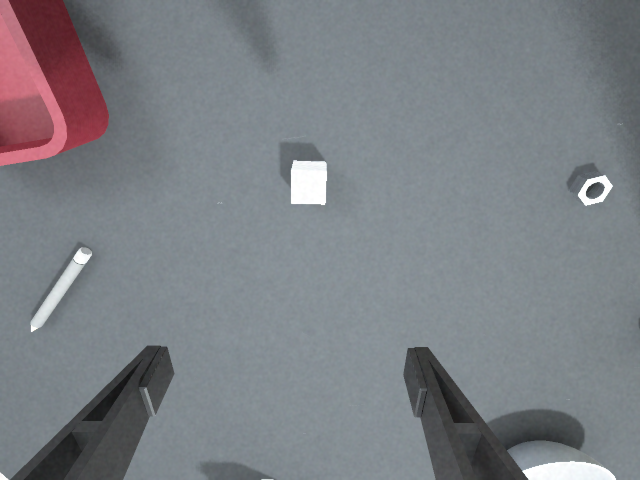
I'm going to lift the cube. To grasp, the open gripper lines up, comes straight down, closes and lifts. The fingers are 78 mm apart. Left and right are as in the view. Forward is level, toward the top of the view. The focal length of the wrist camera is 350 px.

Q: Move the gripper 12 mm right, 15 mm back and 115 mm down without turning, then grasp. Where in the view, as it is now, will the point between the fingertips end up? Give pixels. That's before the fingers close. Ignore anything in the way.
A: (322, 239)

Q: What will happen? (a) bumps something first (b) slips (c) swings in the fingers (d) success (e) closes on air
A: e

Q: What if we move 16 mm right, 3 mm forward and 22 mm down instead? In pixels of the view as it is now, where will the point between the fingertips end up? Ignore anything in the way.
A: (335, 311)

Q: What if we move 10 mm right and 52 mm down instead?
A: (319, 273)
